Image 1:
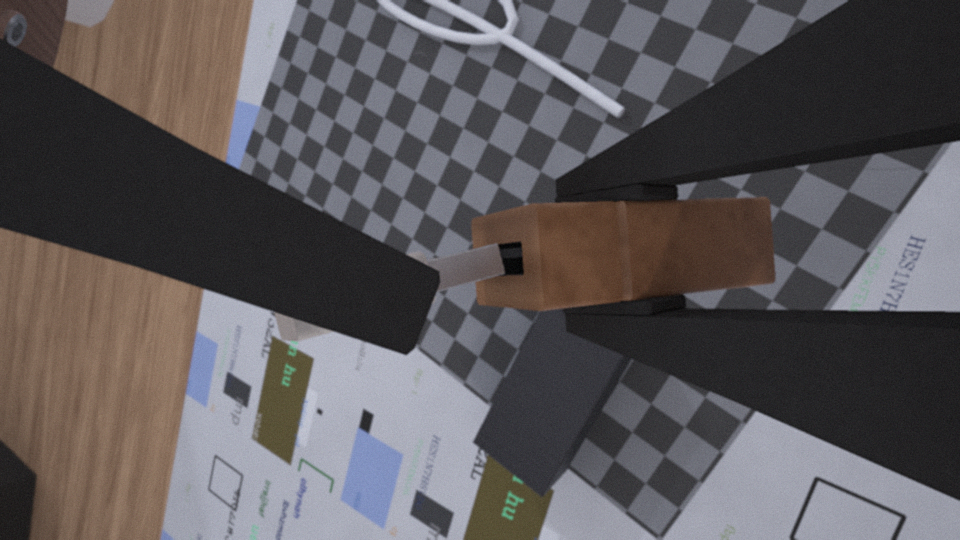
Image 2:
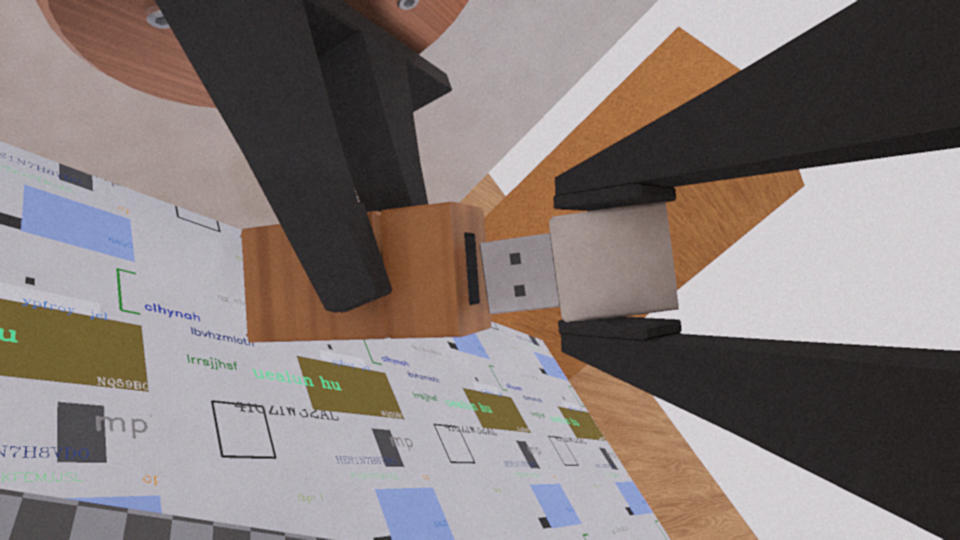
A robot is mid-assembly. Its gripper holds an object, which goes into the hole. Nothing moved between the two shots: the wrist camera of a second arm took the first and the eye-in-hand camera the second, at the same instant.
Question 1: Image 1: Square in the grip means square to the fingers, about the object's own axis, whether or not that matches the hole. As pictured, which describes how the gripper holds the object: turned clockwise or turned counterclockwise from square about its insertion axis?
It's held turned counterclockwise from square.
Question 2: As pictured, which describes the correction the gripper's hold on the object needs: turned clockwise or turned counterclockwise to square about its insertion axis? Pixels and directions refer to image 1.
It needs to be turned clockwise.
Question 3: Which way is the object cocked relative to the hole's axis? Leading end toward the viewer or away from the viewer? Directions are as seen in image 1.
away
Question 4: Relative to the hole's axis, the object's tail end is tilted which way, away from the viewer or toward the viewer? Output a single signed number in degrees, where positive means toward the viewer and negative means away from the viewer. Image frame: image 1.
3
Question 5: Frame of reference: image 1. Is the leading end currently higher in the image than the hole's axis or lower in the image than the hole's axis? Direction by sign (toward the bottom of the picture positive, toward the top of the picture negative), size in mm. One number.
0.3
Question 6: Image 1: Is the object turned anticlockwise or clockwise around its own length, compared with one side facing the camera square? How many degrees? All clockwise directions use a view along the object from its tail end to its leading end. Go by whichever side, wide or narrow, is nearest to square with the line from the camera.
0°
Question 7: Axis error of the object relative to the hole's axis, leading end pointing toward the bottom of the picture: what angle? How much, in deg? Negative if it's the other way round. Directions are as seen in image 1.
-9
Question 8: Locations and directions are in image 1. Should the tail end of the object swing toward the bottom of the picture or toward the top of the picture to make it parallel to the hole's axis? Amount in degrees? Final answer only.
9° up
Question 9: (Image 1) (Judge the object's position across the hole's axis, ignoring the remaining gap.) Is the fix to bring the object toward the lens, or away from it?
Toward the lens, 1.7 mm.
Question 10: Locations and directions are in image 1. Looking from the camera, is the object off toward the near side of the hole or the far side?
Far side
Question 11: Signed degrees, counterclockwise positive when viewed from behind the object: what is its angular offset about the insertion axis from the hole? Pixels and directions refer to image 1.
+5
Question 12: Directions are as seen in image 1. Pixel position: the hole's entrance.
(503, 259)
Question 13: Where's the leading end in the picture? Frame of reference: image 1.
(483, 262)
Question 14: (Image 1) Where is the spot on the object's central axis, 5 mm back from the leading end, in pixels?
(454, 270)
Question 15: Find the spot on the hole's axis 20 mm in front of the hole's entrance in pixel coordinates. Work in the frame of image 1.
(371, 269)
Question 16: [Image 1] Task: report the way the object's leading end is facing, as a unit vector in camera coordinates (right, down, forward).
[0.87, -0.22, 0.45]
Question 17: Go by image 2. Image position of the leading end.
(486, 277)
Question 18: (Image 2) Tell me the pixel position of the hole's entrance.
(472, 268)
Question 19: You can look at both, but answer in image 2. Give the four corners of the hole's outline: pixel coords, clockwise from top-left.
(463, 231), (475, 233), (480, 303), (469, 305)
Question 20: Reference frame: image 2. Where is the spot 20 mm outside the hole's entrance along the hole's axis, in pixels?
(588, 259)
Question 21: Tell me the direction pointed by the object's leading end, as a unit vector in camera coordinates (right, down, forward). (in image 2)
[-0.96, 0.13, 0.23]
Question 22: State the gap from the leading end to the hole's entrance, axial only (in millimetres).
2.4
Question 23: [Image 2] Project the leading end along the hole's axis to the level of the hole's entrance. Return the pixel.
(473, 278)
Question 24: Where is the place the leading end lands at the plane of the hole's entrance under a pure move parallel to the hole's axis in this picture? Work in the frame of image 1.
(498, 261)
